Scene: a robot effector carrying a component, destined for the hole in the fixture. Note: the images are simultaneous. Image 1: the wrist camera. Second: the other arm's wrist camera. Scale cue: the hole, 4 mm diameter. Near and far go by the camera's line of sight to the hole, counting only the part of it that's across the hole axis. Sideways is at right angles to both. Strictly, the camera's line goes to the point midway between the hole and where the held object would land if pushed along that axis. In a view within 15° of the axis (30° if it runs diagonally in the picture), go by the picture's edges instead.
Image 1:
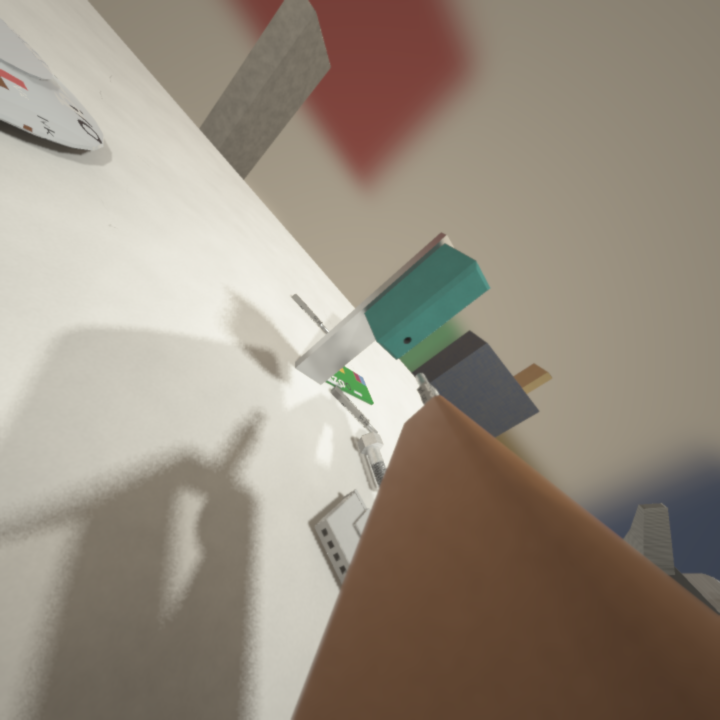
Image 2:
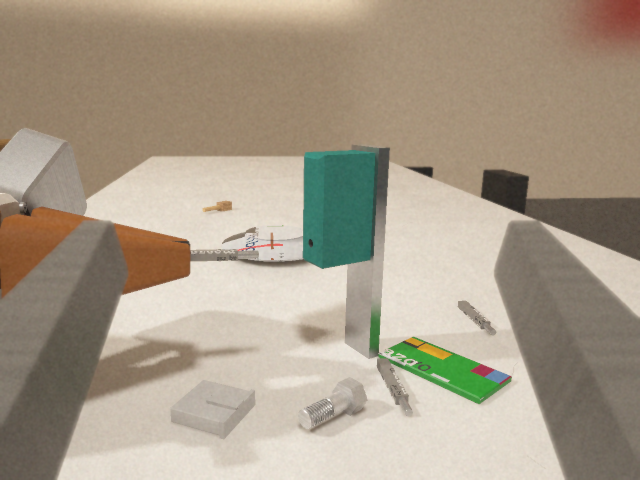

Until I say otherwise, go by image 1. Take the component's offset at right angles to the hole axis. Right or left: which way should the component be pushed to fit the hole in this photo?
It should be pushed to the right.
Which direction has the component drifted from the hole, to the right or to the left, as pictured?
It has drifted to the left.
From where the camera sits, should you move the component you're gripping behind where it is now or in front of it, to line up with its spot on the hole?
Behind
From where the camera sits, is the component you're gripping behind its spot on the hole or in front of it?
In front
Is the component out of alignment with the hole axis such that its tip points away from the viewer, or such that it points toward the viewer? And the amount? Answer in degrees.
17 deg away
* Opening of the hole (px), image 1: (407, 340)
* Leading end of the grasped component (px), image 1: (420, 377)
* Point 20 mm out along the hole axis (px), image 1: (424, 368)
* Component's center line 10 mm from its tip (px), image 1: (427, 390)
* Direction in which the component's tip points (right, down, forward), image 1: [-0.02, -0.39, 0.92]
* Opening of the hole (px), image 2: (310, 243)
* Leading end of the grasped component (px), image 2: (258, 254)
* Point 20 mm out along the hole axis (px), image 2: (272, 248)
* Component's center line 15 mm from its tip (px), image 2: (224, 255)
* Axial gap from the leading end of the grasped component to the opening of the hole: 25 mm
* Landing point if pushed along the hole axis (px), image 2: (307, 247)
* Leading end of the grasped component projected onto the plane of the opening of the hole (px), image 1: (399, 340)
